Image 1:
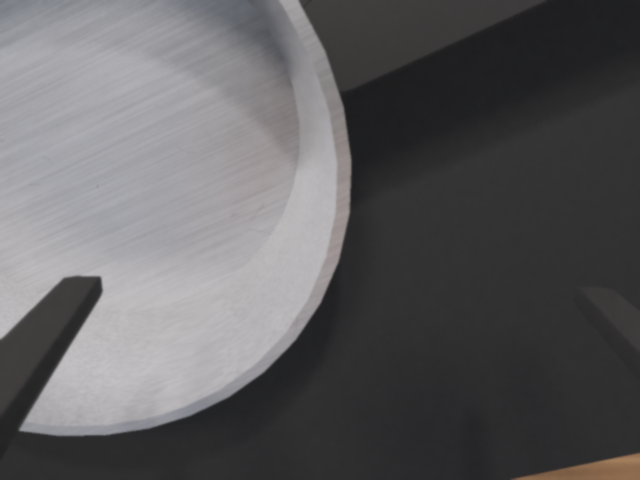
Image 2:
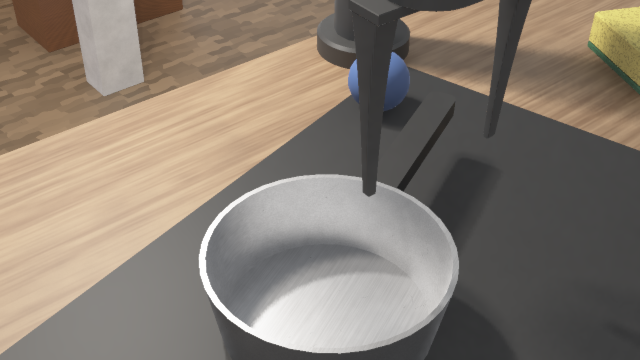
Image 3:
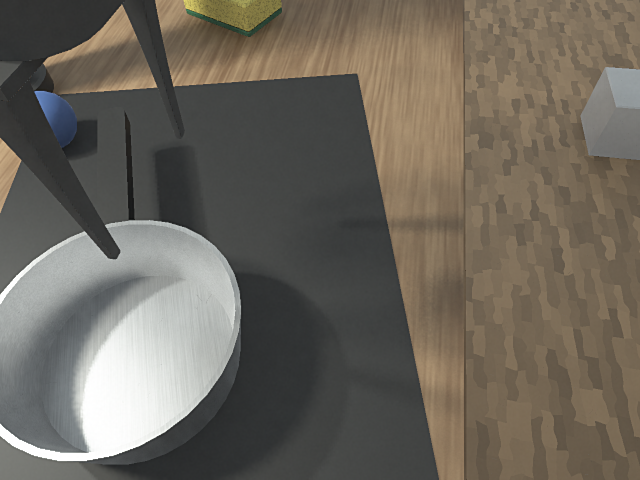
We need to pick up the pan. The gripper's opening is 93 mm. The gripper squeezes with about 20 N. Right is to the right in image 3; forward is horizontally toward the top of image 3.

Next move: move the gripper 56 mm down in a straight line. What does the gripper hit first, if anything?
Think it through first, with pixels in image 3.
Path of the gripper's tip: (151, 189) to (175, 243)
Height above the table: 93 mm to 38 mm
Nothing is in the way.
Answer: Nothing
